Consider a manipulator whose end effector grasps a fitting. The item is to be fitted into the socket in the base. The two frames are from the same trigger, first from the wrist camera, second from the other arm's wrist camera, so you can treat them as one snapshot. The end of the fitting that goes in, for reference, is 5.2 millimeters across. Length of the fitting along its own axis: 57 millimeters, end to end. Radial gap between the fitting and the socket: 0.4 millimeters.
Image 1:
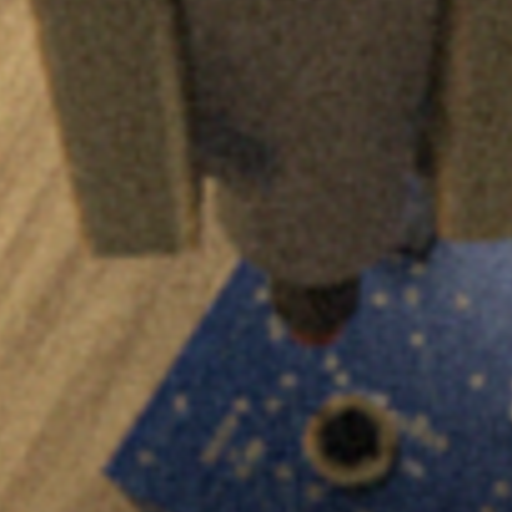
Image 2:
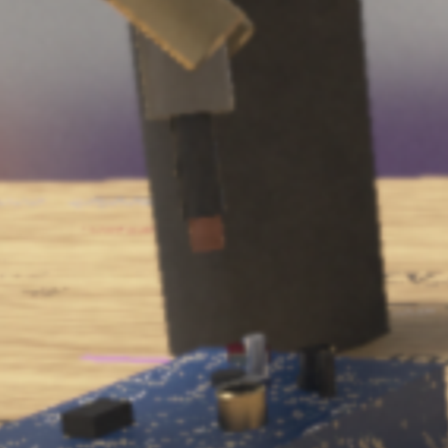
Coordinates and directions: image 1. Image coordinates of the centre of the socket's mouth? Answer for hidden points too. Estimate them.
[350, 436]
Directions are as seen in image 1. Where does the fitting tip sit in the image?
[315, 319]
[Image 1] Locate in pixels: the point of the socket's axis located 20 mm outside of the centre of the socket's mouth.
[322, 366]
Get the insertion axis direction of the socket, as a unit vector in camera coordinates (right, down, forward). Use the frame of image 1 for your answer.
[0.15, 0.39, 0.91]
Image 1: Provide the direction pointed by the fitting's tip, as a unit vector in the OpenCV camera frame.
[0.02, 0.42, 0.91]
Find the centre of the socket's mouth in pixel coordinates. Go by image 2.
[239, 388]
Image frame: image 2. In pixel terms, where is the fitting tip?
[208, 249]
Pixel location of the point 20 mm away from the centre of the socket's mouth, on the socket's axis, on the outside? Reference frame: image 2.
[226, 273]
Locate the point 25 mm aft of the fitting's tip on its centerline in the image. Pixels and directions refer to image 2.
[189, 100]
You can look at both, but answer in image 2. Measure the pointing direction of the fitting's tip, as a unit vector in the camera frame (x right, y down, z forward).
[0.11, 0.99, 0.05]
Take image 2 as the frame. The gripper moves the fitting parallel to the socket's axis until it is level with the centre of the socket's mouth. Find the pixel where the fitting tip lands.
[224, 389]
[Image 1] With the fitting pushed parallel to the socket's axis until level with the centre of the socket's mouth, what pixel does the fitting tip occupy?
[350, 410]
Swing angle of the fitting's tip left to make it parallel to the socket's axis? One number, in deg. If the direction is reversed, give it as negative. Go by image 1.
-8
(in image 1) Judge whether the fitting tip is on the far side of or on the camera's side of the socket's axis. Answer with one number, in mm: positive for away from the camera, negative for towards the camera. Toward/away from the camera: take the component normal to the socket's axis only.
2.4
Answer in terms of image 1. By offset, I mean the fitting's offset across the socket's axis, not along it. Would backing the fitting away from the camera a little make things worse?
Yes
